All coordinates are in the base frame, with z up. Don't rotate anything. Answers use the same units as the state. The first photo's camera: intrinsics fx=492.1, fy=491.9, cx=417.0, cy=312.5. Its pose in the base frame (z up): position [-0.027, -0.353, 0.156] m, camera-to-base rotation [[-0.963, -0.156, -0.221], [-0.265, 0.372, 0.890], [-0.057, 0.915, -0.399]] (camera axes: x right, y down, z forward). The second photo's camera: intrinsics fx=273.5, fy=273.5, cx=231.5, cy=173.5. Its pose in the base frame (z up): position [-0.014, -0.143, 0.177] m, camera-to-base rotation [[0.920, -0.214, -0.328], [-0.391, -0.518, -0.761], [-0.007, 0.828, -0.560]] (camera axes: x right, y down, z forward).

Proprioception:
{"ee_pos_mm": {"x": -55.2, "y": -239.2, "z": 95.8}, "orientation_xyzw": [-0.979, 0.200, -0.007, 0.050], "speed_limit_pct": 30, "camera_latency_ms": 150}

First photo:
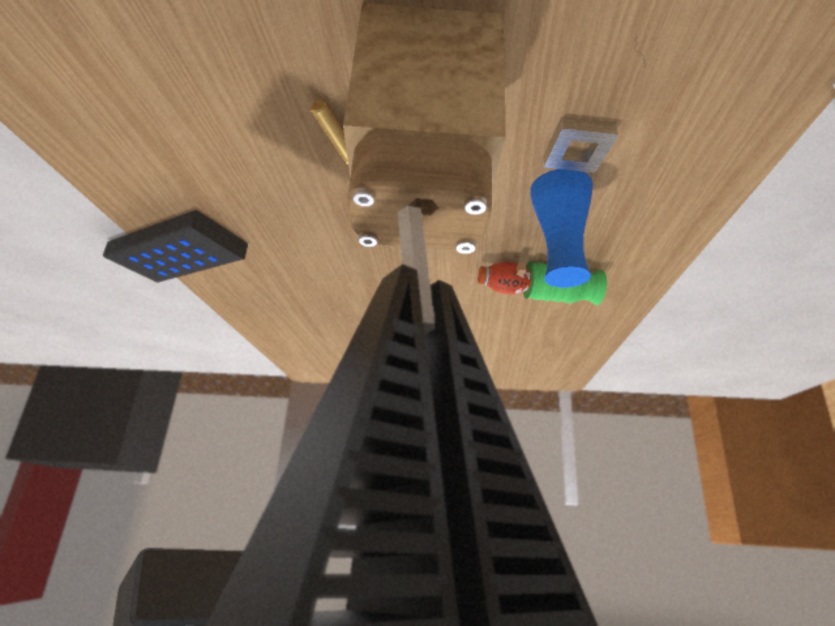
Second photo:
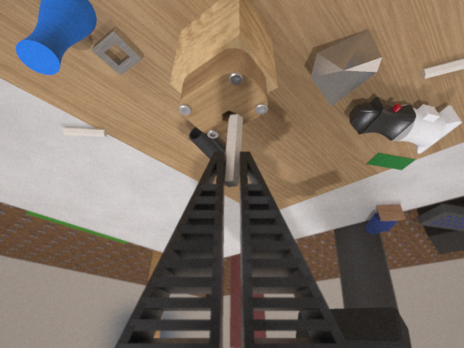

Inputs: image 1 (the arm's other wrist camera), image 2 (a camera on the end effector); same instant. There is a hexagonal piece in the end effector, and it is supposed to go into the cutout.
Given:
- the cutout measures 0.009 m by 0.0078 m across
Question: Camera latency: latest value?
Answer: 150 ms
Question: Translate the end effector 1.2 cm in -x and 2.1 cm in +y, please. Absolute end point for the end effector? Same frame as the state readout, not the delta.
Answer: {"x": -67.2, "y": -218.2, "z": 95.8}
